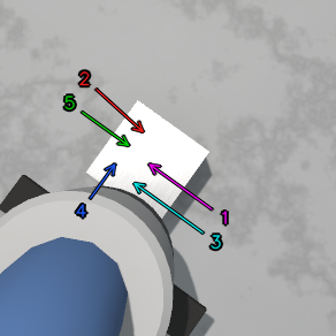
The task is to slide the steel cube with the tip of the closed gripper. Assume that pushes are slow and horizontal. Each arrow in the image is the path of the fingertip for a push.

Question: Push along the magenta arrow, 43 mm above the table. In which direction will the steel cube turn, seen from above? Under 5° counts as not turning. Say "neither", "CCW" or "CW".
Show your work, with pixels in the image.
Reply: The push goes from [211, 209] to [149, 164].
In the image, it goes mostly left.
The center of mass is at [150, 162].
The push's line passes through the center of mass.
Pushing left, through the center of mass, slides it with almost no turn.
Answer: neither
